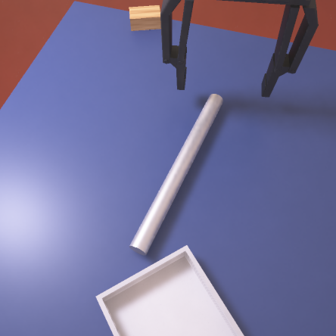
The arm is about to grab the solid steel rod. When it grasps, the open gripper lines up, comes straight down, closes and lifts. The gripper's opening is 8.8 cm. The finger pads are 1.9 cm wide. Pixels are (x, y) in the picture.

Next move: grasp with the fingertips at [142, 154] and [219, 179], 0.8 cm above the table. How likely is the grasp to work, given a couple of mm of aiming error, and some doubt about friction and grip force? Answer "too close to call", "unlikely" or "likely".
likely
